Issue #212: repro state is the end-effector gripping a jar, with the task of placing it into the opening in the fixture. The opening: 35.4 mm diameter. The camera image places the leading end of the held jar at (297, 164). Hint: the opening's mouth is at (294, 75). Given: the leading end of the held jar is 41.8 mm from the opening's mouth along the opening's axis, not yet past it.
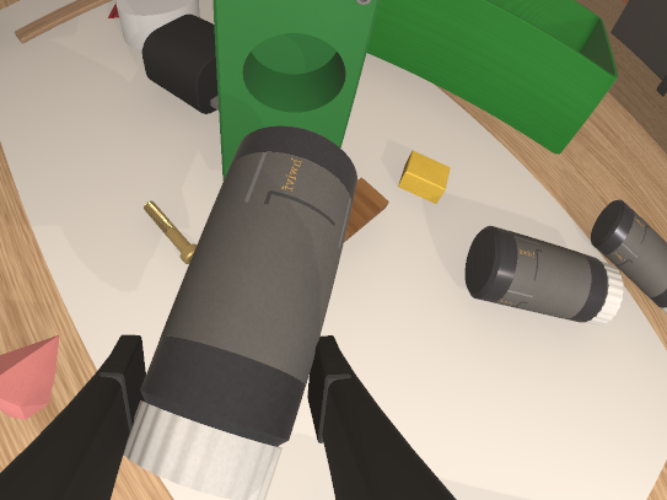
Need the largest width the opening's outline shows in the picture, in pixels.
103 px
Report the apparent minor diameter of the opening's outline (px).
79 px
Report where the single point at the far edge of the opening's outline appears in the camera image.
(295, 112)
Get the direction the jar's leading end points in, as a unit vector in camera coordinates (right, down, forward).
[0.31, -0.87, 0.38]
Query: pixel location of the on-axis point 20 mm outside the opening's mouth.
(294, 114)
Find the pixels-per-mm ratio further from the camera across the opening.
2.2
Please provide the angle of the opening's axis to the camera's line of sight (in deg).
38°
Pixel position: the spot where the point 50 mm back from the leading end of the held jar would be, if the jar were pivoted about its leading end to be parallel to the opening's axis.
(295, 344)
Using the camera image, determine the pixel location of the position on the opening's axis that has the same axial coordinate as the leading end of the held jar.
(295, 168)
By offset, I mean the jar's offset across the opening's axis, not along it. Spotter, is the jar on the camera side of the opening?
Yes
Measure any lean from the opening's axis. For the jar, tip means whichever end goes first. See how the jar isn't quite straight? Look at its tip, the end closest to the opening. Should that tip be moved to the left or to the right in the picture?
Left
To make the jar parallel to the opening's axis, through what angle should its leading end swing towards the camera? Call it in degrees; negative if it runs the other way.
-2
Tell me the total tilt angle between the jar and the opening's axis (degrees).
14°
